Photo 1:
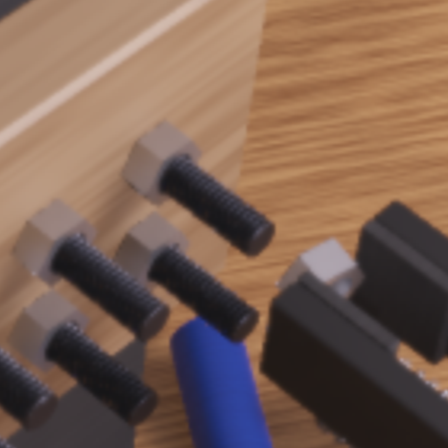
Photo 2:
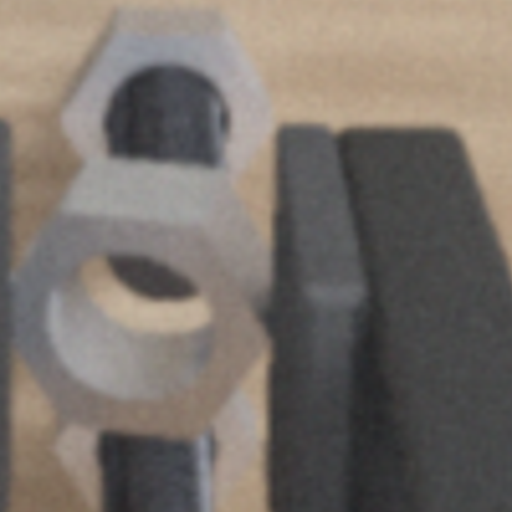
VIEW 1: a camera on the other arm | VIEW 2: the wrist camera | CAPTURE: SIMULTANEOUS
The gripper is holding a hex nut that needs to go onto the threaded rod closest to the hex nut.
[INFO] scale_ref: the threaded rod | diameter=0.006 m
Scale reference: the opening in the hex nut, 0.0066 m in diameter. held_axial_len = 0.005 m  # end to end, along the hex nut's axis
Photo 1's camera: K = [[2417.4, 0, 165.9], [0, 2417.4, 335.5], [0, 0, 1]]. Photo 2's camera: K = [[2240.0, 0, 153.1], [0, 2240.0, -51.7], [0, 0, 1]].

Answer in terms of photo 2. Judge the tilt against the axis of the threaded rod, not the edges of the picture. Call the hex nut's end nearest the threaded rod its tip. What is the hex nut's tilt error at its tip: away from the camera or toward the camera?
The tip is off by 5° toward the camera.

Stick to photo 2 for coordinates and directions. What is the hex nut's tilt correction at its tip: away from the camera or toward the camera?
The tip needs 5° away from the camera.

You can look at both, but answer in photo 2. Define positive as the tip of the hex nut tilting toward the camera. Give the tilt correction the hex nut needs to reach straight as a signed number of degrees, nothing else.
-5

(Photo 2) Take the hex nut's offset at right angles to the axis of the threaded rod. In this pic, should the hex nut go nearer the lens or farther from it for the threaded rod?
Farther

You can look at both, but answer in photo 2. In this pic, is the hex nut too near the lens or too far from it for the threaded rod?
Too near

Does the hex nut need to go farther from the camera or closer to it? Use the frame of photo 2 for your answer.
Farther from the camera, by 3 mm.

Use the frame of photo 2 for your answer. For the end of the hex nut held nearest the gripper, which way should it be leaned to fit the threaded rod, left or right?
right

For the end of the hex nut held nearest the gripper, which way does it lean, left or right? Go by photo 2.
left
